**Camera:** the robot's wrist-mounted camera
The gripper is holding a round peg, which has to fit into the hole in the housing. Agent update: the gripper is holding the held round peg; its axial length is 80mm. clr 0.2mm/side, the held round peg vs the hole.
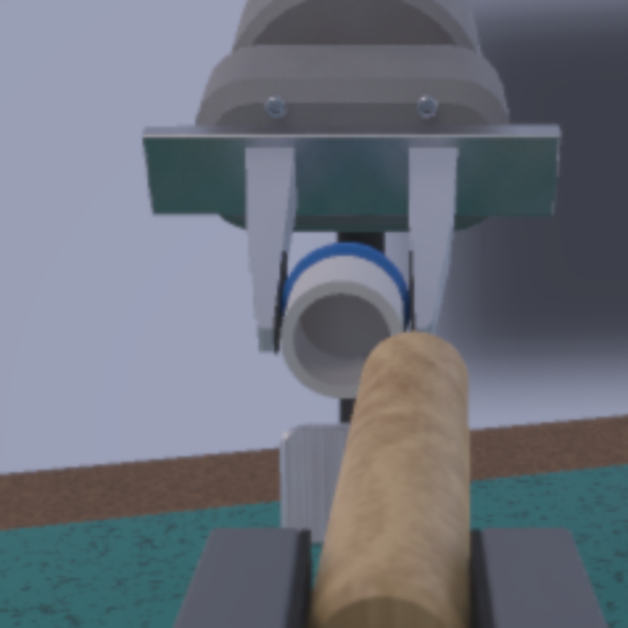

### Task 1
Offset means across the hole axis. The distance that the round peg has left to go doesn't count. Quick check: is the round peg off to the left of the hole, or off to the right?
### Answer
It's off to the right.
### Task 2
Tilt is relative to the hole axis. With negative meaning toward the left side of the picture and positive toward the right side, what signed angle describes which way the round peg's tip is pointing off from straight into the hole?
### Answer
+3°
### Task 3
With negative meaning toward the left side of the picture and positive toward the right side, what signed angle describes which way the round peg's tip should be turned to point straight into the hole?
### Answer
-3°
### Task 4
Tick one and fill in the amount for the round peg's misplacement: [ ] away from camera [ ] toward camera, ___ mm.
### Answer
Toward camera, 1.8 mm
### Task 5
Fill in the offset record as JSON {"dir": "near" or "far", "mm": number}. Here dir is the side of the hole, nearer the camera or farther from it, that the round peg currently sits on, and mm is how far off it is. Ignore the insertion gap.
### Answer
{"dir": "near", "mm": 1.8}
